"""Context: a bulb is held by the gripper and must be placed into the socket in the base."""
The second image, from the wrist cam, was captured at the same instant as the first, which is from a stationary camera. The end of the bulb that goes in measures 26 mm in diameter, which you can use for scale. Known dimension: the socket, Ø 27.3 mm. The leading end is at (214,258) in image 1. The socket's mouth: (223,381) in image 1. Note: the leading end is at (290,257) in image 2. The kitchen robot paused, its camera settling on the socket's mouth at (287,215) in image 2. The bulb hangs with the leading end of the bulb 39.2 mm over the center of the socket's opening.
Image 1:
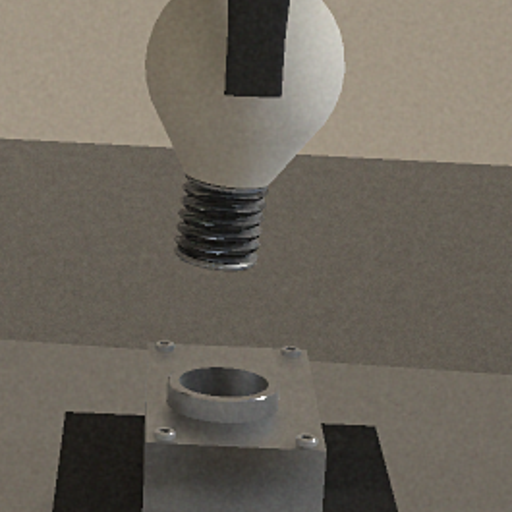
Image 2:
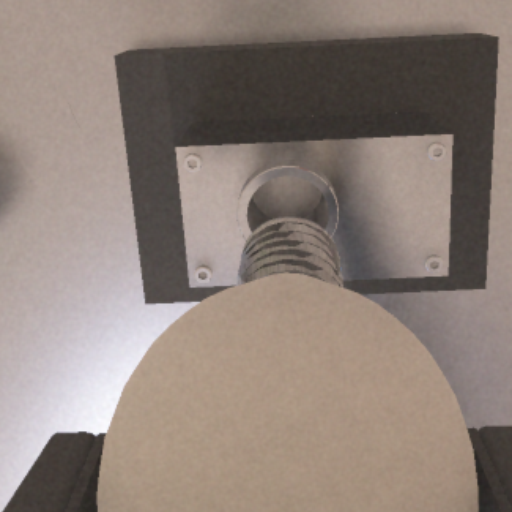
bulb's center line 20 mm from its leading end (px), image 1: (224,194)
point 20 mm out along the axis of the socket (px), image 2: (288,241)
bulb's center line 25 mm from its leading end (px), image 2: (289,320)
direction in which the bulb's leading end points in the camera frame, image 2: [0.02, -0.34, 0.94]
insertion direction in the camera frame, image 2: [0.00, -0.26, 0.97]
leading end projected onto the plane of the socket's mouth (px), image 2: (288,201)
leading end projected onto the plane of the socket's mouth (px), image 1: (208,380)

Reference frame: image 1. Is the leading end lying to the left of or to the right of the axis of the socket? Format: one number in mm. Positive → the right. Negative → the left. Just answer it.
-5

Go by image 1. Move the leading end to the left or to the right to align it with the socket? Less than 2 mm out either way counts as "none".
right

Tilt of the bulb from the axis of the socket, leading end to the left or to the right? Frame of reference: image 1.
left

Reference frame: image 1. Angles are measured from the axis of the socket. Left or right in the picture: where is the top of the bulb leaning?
Right

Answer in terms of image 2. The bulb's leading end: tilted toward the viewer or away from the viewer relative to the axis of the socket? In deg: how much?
5° toward

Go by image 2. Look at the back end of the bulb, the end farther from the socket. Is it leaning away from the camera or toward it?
Away
